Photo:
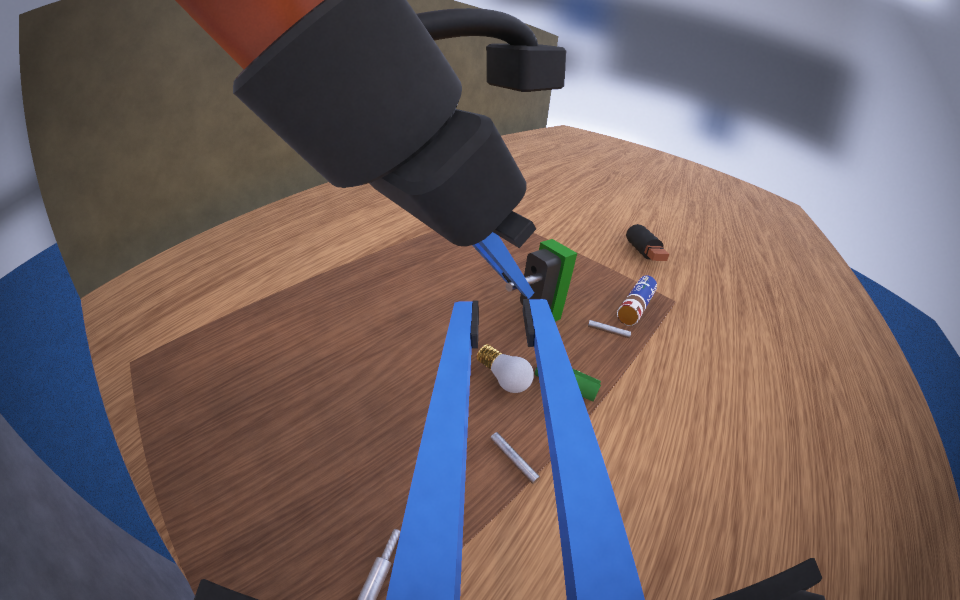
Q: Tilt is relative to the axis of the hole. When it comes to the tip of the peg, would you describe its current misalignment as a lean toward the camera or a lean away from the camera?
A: Away
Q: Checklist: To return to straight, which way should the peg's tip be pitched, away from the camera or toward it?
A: The tip should be pitched 13.3° toward the camera.
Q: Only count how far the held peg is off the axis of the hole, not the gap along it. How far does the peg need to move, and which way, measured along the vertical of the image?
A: 6.5 mm toward the top
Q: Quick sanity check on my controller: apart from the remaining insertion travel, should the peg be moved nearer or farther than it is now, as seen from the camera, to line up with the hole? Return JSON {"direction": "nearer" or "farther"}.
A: {"direction": "farther"}
